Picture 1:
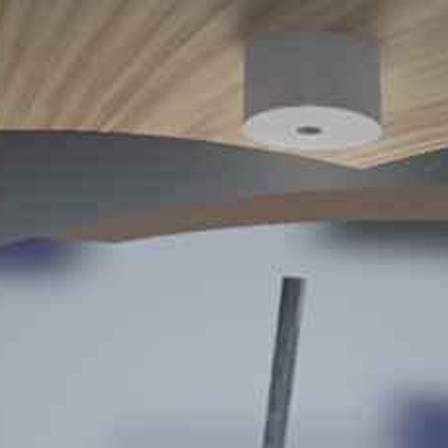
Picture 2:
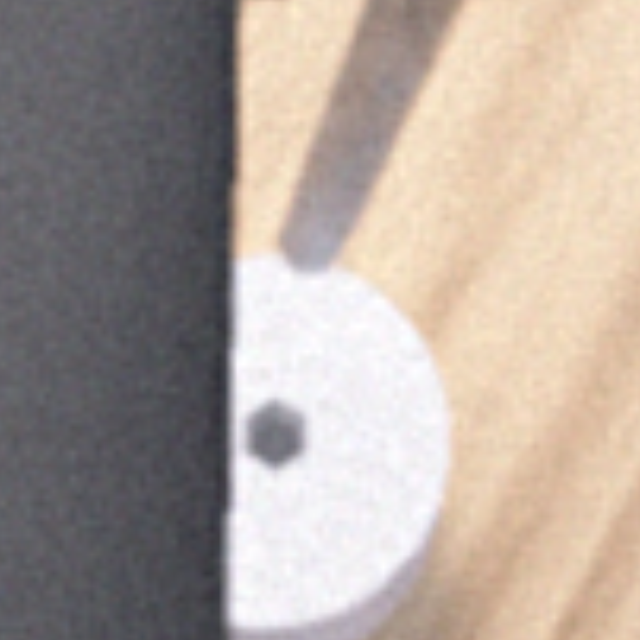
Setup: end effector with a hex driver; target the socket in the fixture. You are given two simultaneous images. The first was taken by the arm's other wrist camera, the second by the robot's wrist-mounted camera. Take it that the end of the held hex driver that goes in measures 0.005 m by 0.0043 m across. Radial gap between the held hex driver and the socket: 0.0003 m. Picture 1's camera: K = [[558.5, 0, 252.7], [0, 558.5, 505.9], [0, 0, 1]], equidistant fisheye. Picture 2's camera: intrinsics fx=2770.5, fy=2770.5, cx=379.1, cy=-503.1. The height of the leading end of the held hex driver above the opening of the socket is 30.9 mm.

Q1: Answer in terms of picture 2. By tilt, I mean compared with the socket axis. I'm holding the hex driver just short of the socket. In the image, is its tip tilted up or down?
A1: Up
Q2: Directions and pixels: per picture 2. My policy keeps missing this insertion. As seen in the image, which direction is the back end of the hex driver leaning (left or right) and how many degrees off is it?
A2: Right, 6.0 degrees
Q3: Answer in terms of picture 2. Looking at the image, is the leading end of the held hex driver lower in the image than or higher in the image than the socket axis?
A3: higher
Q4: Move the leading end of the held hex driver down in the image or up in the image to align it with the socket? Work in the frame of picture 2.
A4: down
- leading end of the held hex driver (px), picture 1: (294, 277)
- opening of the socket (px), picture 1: (309, 130)
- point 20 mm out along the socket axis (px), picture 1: (308, 223)
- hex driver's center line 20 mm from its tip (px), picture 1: (283, 372)
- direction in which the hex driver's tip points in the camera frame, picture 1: [0.12, -0.95, -0.28]
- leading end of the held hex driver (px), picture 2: (309, 246)
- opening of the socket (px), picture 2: (275, 434)
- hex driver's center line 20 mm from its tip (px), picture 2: (346, 158)
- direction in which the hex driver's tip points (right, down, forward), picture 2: [-0.13, 0.50, 0.85]
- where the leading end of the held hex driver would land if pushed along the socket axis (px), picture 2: (306, 373)
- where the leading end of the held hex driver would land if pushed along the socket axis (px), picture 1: (295, 137)
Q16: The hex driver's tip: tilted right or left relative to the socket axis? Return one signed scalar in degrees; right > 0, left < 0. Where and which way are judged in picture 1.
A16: 5.7
